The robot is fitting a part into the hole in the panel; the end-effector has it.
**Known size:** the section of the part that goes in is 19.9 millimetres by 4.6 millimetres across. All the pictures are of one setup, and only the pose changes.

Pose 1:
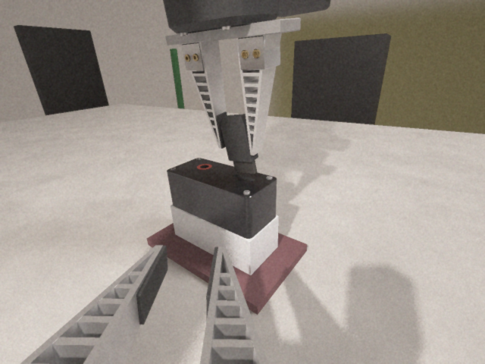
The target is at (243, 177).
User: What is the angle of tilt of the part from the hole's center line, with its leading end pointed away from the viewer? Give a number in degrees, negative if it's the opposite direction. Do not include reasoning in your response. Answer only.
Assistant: -2

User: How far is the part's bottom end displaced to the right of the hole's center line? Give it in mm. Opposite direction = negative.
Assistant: 2.0

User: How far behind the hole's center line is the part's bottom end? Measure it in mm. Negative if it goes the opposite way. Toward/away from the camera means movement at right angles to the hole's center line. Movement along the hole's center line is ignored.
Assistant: -0.7

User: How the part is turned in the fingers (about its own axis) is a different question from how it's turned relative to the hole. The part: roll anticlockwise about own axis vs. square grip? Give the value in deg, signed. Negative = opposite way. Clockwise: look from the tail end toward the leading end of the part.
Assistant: 0

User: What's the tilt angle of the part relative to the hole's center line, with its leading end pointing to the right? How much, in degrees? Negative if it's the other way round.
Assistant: 9
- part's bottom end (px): (246, 172)
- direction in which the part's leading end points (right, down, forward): [0.20, 0.90, 0.39]

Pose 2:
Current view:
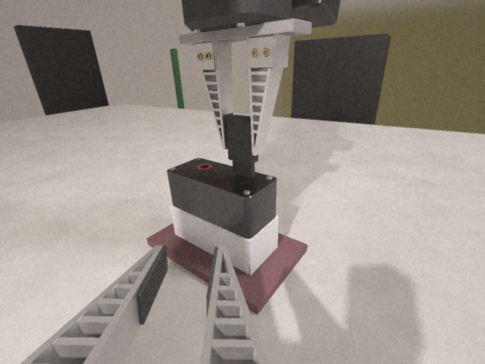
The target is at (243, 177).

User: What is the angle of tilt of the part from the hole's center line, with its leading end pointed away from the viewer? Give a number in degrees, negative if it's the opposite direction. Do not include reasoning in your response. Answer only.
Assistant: 0

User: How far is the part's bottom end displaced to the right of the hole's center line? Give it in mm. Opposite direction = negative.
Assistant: 0.0

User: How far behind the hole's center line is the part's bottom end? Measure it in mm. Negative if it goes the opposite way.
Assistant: 0.0

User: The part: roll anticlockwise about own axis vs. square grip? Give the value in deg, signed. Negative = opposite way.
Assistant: 0

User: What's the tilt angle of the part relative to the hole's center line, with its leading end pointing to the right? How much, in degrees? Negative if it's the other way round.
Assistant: 0
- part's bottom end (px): (243, 173)
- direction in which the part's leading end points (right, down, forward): [0.03, 0.90, 0.43]

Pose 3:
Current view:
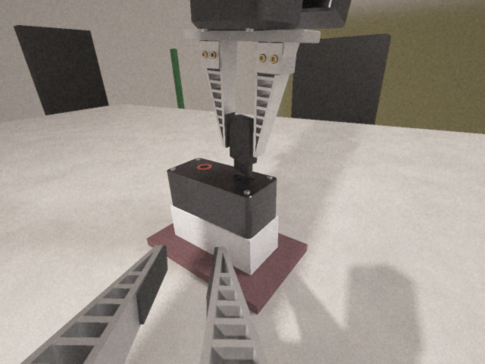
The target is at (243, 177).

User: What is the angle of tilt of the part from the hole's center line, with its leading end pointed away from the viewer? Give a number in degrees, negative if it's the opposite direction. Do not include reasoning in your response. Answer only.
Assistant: 4

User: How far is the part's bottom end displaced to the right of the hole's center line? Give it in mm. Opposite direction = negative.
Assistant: -0.7

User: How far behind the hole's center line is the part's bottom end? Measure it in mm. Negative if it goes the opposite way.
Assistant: 4.0

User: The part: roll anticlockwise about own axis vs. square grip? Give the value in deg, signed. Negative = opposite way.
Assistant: -14

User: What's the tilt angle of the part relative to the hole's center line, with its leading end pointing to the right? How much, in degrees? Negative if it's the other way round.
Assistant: -3
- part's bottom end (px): (242, 171)
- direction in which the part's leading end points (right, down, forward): [-0.02, 0.87, 0.49]

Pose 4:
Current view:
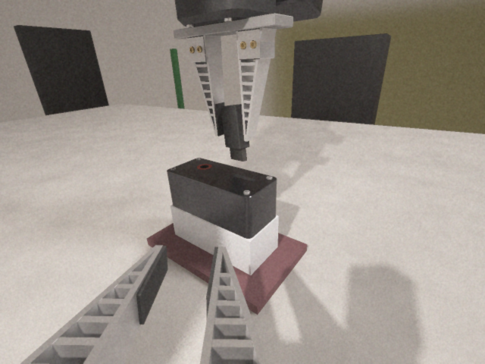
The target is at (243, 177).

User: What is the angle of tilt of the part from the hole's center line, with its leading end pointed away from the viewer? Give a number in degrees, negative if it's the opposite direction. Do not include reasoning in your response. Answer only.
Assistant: -8

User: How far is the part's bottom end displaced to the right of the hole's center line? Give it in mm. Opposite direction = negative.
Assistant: -3.6

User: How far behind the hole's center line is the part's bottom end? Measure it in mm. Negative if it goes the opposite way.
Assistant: 15.9

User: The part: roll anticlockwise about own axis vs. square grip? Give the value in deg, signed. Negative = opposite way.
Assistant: -18

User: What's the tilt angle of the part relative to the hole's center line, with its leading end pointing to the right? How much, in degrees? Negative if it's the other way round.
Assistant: 4
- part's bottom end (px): (238, 159)
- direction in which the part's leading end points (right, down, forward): [0.11, 0.95, 0.29]

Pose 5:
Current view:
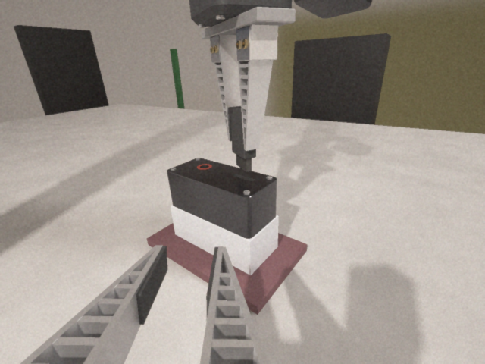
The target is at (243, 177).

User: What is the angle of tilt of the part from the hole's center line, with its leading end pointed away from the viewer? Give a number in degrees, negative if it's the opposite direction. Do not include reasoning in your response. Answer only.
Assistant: -3

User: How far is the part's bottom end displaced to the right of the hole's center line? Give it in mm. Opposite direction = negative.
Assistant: 0.1

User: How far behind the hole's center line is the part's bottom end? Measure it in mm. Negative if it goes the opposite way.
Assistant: 0.1

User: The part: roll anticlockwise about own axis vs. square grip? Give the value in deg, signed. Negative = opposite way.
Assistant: 0

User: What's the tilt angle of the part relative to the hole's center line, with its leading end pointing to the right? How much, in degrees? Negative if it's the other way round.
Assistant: -2
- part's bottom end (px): (243, 168)
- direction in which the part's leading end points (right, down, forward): [0.00, 0.93, 0.38]

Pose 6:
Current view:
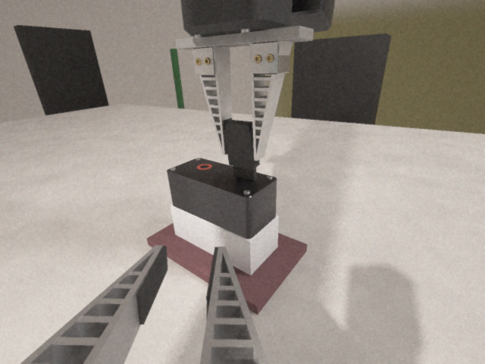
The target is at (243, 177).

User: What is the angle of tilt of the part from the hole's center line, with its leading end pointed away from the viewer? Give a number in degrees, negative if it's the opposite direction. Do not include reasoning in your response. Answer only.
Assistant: 5

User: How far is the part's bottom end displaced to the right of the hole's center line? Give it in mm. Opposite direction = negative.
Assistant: 1.4

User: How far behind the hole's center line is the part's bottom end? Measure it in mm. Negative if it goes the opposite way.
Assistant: -1.2

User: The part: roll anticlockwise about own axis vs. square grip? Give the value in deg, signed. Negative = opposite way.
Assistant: 0

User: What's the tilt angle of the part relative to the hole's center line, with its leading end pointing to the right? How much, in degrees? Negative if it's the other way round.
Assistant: 4
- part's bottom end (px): (245, 177)
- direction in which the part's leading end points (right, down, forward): [0.10, 0.86, 0.49]

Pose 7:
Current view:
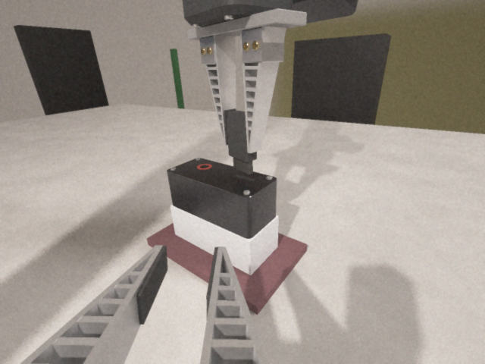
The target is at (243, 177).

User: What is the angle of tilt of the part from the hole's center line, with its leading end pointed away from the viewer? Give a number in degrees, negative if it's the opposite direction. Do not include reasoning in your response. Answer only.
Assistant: 0

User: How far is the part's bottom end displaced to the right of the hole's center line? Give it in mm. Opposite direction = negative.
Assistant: -0.4

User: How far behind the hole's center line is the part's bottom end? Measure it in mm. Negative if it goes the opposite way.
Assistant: -2.4

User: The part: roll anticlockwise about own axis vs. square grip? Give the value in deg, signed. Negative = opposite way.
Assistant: 0

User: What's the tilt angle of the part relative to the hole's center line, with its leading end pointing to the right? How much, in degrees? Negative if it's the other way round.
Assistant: 0
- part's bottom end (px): (242, 170)
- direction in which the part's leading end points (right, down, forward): [0.03, 0.90, 0.43]

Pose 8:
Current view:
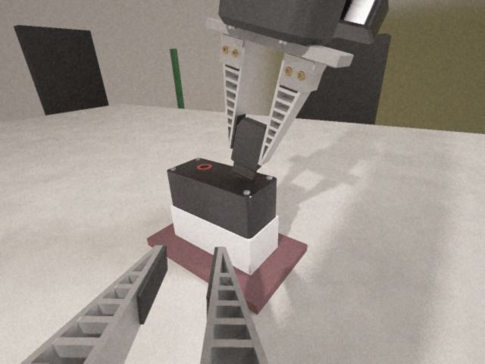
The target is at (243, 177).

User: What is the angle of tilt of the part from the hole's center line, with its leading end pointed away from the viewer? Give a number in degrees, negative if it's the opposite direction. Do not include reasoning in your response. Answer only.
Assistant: 10

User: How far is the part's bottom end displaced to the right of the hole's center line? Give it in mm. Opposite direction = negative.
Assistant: -0.2

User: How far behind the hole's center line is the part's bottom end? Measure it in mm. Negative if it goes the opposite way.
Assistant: -0.1

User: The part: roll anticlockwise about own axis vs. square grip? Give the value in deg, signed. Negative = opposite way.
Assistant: 8

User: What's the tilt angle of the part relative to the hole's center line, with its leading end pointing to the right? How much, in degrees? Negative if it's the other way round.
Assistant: -12
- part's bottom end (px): (243, 174)
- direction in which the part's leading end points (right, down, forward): [-0.18, 0.80, 0.57]
